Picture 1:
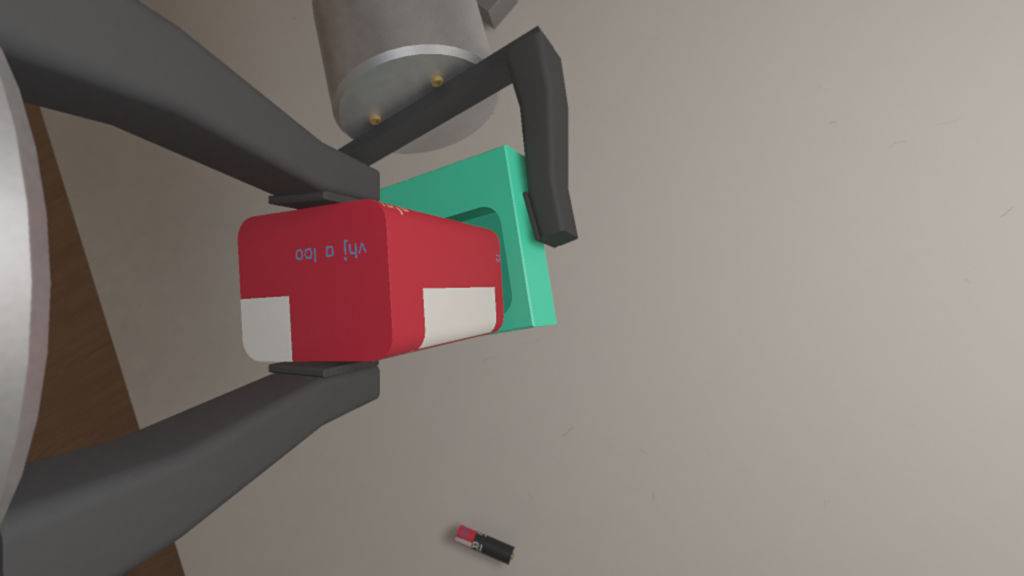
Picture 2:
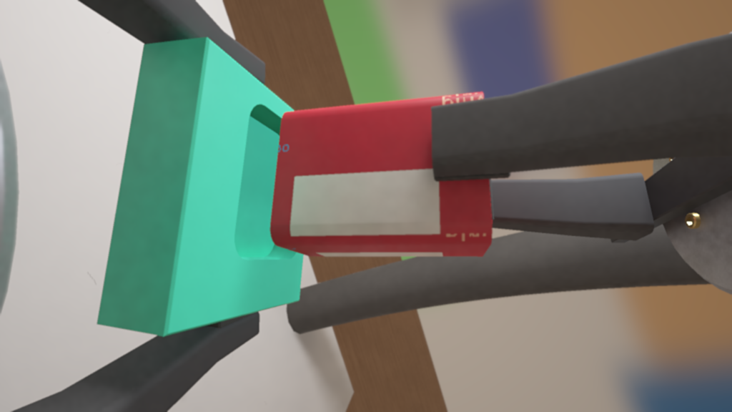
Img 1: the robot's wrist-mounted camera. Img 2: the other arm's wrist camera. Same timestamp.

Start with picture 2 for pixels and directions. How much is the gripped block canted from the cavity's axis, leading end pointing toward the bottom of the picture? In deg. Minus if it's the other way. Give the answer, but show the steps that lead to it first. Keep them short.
Leading end at (300, 188)
50 mm back along its center line: (439, 182)
If it were straight, that would be at (439, 192)
The difference has a component of 10.4 px toward the top of the picture
At about 3.05 px/mm, that's 10.4 / 3.05 = 3.4 mm
Its back end leans asin(3.4 / 50) = 4° that way, so its leading end points toward the bottom of the picture
So: 4
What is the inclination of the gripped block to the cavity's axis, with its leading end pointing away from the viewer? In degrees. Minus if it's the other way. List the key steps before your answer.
If it were straight, the gripped block would be seen about 62° from end-on
It's seen about 66° from end-on
Its back end leans 66 - 62 = 4° away from the viewer, so its leading end points toward the viewer
So: -4
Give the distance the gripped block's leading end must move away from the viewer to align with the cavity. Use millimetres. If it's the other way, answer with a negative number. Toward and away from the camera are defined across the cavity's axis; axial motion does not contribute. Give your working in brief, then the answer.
Picture 2: leading end at (300, 188), cavity at (277, 188)
Picture 1: leading end at (443, 284), cavity at (448, 271)
Let g be the gap along the axis, d the offset away from picture 2's camera, and s the offset downward in picture 2
s ≈ -0.1 mm
In picture 2 it looks 7.8 mm out along the axis: 0.85 g + 0.52 d = 7.8
In picture 1 it looks 4.8 mm across the axis (down is positive): 0.9 d + 0.44 s = 4.8
Solving: g = 5.9 mm, d = 5.4 mm
So: -5.4
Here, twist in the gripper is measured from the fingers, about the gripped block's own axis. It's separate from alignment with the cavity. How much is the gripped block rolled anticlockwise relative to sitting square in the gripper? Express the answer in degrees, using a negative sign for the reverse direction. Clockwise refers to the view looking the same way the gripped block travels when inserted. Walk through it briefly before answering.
Across its leading end, its midline runs from (294, 251) to (305, 131)
Square in the fingers, that would run from (292, 251) to (306, 133)
So it's rolled about 4° anticlockwise
So: 4
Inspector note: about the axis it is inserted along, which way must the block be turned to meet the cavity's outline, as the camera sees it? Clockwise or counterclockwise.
counterclockwise
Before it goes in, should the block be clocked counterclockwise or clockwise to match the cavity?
counterclockwise
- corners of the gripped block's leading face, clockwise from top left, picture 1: (387, 239), (498, 227), (504, 333), (393, 335)
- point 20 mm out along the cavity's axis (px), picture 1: (414, 268)
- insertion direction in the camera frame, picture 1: [0.44, 0.02, 0.90]
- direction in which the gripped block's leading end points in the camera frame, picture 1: [0.36, -0.01, 0.93]
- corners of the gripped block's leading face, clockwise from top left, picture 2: (282, 105), (322, 151), (314, 258), (267, 243)
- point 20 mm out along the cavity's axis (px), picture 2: (330, 189)
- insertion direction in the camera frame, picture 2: [-0.96, -0.04, 0.28]
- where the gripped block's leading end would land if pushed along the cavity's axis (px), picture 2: (285, 188)
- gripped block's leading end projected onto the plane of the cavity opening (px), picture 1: (452, 284)
